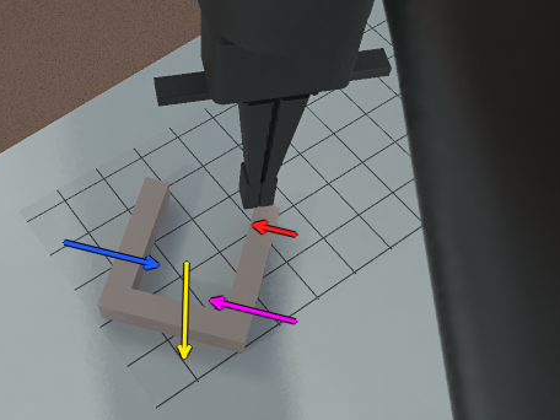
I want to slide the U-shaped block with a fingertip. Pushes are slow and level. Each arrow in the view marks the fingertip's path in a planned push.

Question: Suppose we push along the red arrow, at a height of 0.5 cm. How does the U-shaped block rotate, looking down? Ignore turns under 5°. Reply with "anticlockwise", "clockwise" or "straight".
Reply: anticlockwise
